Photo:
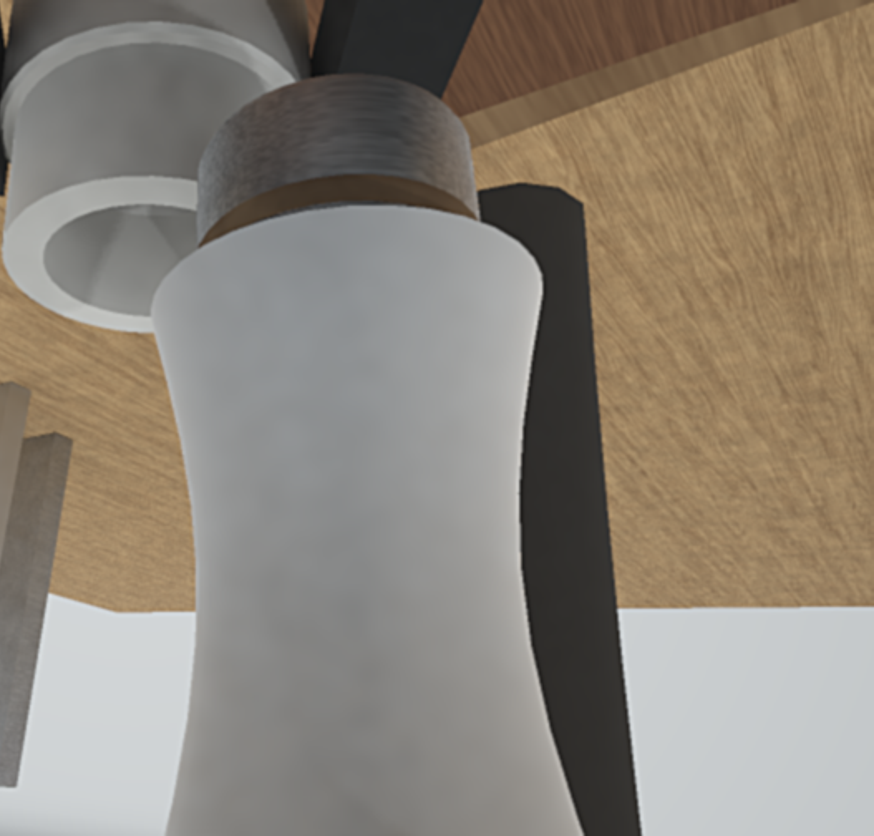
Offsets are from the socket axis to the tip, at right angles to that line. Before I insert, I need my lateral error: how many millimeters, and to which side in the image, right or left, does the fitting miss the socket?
12.7 mm, right

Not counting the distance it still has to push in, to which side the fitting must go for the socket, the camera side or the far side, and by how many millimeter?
To the far side, 15.2 mm.

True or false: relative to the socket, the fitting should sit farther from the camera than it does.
True

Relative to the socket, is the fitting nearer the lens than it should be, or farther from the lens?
Nearer
